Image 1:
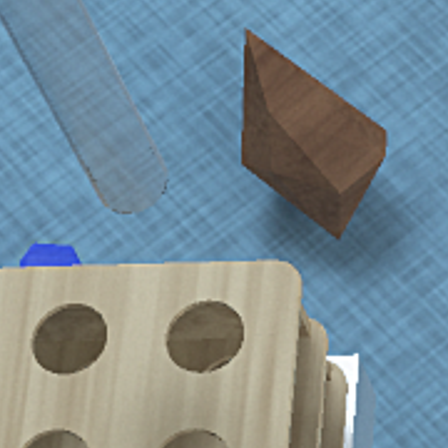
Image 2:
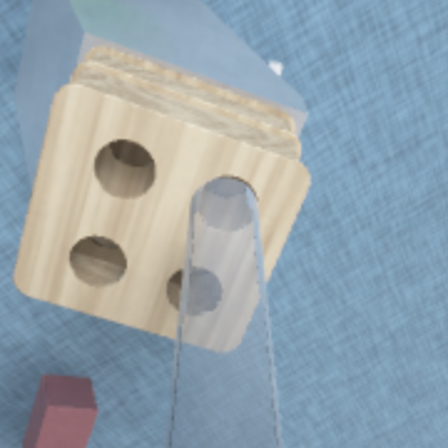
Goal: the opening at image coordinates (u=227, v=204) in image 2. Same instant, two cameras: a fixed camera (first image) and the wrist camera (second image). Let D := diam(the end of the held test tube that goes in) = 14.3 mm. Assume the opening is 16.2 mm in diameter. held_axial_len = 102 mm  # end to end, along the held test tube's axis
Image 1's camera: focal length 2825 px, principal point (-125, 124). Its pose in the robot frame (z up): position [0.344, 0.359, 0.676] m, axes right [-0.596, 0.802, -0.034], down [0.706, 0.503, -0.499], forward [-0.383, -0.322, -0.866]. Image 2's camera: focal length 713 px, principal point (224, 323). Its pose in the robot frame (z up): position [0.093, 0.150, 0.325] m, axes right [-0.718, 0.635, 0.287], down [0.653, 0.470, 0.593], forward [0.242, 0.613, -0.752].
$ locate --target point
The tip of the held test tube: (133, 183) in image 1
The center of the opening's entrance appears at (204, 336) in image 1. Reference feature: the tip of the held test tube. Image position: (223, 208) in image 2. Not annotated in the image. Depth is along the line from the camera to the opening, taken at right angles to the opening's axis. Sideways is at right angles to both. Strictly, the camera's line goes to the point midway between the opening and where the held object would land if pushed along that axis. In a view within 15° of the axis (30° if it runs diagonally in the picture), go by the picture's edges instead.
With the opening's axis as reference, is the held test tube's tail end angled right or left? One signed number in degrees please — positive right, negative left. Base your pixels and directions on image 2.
0
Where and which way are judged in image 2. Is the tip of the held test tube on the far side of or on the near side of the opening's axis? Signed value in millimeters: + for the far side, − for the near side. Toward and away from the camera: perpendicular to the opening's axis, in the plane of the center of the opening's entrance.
-15.0
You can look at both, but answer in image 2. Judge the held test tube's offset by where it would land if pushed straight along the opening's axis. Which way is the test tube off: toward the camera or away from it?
Toward the camera, 15.0 mm.
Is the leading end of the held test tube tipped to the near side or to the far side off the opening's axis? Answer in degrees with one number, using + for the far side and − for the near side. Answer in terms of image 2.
0
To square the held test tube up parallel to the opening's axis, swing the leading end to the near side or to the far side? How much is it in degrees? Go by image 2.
0 deg
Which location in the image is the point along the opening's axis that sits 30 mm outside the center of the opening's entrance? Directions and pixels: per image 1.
(166, 265)
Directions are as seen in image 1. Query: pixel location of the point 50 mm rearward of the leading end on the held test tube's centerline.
(60, 45)
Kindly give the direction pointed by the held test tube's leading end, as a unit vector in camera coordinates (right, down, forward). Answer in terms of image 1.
[0.33, 0.51, 0.79]
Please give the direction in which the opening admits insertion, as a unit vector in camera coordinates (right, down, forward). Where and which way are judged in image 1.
[0.33, 0.51, 0.79]
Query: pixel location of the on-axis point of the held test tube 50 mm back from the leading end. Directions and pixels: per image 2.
(223, 339)
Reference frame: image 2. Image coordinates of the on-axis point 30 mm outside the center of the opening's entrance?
(228, 255)
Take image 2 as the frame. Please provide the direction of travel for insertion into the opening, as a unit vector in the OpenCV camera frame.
[0.00, -0.53, 0.85]
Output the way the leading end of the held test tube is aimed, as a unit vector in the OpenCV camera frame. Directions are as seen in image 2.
[0.00, -0.53, 0.85]
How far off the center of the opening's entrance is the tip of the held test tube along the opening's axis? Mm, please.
37.9 mm
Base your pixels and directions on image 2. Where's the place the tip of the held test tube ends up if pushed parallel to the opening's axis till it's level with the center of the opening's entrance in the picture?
(223, 149)
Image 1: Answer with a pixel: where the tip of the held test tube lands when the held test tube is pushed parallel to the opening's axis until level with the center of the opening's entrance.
(182, 276)
